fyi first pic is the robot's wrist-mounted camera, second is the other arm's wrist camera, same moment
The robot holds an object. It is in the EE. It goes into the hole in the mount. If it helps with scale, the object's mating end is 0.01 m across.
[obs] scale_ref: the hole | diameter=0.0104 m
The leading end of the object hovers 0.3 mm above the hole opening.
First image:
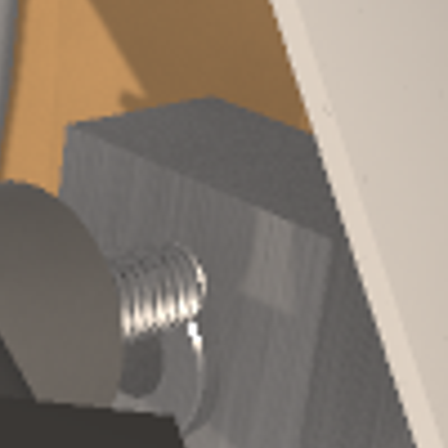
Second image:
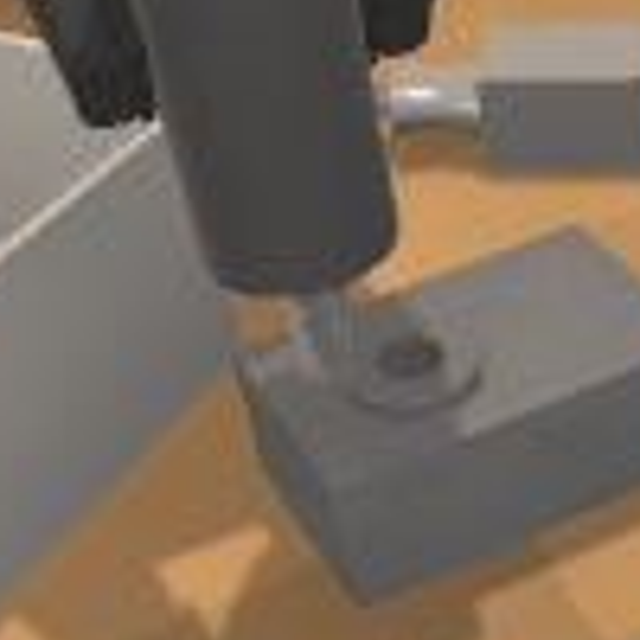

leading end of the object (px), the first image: (174, 283)
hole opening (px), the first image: (128, 351)
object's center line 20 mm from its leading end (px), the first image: (33, 314)
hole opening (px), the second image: (410, 357)
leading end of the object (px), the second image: (331, 362)
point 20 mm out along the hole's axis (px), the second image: (392, 239)
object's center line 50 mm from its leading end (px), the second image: (251, 35)
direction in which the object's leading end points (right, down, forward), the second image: [0.10, 0.65, 0.76]
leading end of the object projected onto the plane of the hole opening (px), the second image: (331, 363)
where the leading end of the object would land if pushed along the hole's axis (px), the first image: (176, 282)
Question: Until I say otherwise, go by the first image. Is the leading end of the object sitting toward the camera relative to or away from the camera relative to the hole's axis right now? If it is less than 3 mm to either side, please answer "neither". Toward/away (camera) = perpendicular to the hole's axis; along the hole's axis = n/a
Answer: toward
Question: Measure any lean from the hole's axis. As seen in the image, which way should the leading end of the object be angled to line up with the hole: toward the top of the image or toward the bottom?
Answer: top
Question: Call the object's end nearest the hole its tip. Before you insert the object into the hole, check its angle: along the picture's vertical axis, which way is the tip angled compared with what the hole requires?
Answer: Down
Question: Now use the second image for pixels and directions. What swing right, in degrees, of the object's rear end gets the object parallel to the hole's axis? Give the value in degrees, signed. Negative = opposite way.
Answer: +1.9
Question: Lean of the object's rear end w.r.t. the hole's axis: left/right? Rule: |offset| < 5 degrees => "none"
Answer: none
